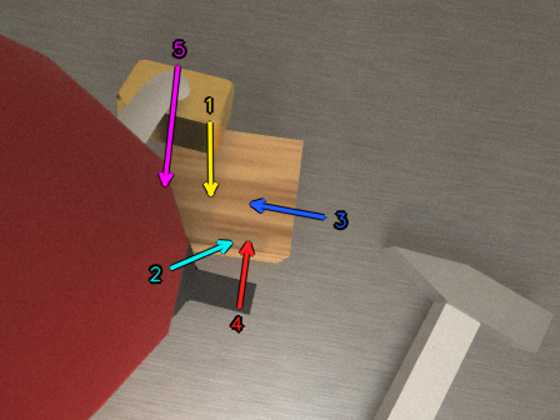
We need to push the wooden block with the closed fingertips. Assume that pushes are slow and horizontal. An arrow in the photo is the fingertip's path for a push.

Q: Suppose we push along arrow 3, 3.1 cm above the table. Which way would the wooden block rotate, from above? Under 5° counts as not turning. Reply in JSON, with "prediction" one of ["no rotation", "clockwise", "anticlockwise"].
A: {"prediction": "no rotation"}
